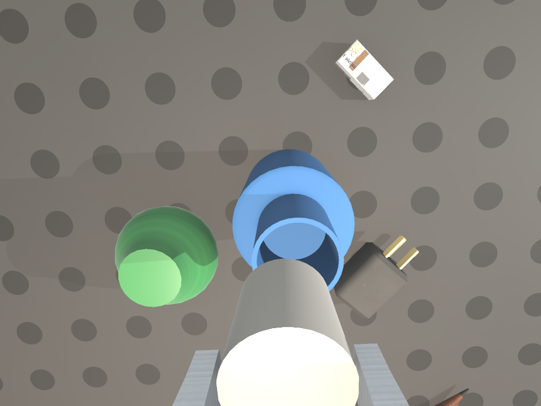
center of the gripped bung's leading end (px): (284, 299)
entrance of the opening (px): (297, 261)
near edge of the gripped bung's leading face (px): (281, 258)
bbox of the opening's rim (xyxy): [256, 222, 338, 298]
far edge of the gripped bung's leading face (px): (287, 336)
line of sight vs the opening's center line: 24 degrees
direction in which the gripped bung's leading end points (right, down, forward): [0.01, -0.29, 0.96]
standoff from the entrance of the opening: 19.0 mm
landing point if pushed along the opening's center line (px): (283, 273)
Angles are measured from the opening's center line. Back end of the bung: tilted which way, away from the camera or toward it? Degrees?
Away from the camera, 2°
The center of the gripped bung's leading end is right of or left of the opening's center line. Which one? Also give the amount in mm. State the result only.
left, 5.4 mm
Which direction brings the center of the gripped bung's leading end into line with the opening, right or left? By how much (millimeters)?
right, 5.4 mm
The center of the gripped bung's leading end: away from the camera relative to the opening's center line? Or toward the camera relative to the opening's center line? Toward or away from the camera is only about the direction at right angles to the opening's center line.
away
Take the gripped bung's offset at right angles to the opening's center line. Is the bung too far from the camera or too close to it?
Too far from the camera, by 4.2 mm.
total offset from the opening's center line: 6.9 mm
